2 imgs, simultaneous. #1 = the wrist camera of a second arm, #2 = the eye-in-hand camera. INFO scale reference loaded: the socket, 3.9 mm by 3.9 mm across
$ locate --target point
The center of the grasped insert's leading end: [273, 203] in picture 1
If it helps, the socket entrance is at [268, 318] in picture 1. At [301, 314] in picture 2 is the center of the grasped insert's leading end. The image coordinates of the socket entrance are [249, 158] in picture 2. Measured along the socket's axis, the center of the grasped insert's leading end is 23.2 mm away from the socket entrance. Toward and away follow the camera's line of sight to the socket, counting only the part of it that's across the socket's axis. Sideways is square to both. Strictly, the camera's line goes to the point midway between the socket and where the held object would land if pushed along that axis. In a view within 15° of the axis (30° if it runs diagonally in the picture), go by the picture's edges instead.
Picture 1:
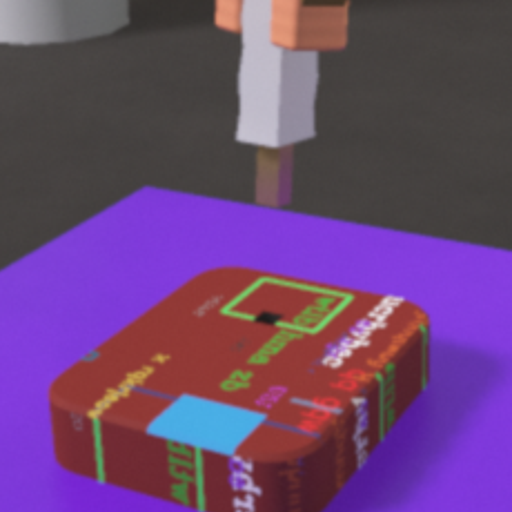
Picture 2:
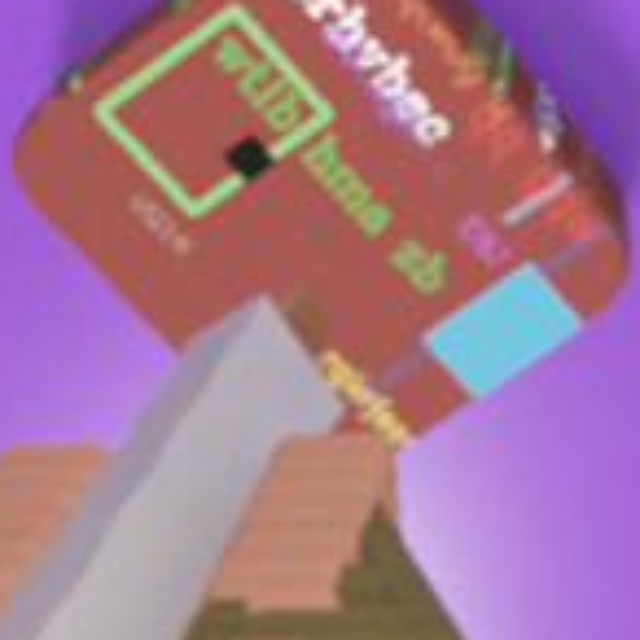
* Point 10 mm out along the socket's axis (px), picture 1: [265, 260]
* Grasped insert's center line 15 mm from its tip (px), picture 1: [277, 102]
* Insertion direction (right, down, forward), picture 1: [0.01, 0.95, 0.32]
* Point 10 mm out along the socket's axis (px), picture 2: [225, 209]
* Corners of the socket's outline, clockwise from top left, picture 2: [219, 155], [251, 132], [279, 162], [247, 185]
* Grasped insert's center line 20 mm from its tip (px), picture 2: [222, 451]
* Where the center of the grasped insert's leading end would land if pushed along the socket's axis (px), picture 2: [344, 179]
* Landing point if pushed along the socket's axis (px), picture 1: [277, 345]

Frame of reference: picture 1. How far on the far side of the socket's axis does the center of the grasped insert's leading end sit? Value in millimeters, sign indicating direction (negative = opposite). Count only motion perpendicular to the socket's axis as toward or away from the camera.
-9.0

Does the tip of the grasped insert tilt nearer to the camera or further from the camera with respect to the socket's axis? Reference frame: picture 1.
Nearer

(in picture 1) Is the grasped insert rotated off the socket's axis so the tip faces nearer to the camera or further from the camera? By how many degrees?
7 deg nearer

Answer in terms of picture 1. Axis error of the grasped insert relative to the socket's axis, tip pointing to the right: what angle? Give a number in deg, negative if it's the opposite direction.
-5

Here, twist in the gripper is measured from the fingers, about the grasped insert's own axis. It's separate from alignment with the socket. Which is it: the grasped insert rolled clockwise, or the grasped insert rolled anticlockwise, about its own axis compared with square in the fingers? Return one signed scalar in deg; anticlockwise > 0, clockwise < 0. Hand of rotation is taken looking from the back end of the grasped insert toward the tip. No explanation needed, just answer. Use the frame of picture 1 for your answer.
30
